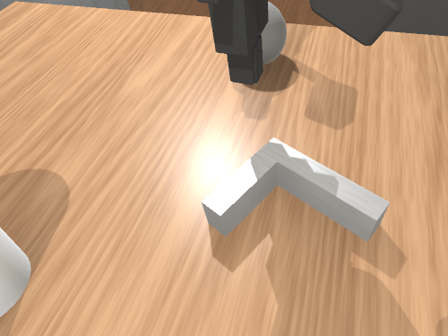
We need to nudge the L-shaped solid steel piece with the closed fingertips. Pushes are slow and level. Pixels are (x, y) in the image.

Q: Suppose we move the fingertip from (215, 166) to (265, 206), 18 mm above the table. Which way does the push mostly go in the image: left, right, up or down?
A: right

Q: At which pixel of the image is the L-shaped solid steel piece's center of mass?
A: (289, 189)

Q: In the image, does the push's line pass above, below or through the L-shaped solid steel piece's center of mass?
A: Below it

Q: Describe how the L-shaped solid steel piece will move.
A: It slides, and turns counterclockwise by about 30° (seen from above).
